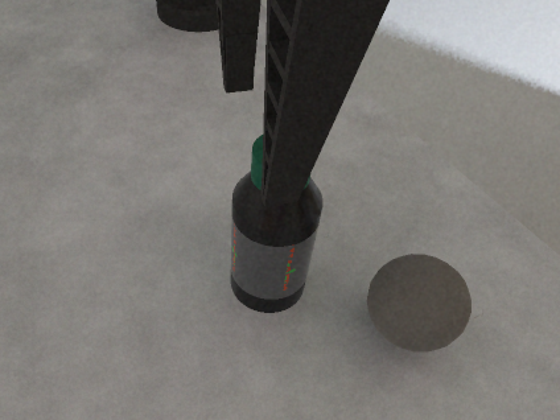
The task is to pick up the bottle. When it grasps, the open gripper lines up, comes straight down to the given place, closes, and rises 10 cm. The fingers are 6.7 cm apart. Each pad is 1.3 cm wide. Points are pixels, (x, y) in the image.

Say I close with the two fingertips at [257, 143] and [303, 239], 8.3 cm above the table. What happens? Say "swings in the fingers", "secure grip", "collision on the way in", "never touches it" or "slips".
secure grip
